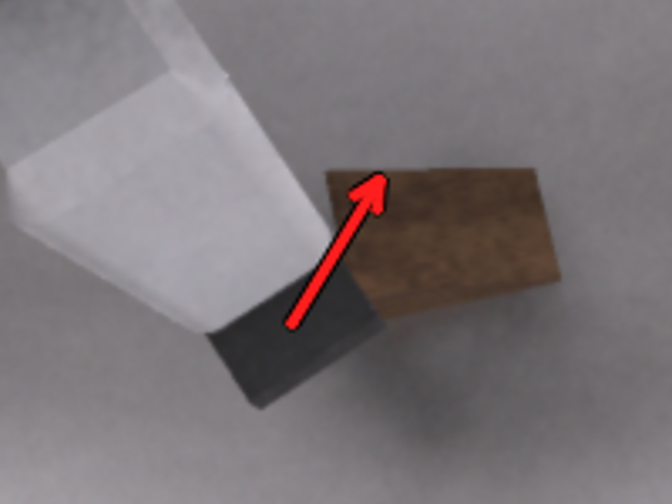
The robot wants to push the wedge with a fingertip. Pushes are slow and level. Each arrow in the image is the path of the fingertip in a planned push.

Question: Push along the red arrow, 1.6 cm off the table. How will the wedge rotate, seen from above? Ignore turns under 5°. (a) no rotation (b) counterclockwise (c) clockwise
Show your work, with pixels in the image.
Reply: The push goes from [291, 323] to [379, 179].
In the image, it goes mostly up.
The center of mass is at [424, 240]. Projected to the push's height, it's at [421, 230].
The push's line passes left of the center of mass.
Pushing up, left of the center of mass, turns it clockwise.
Answer: c
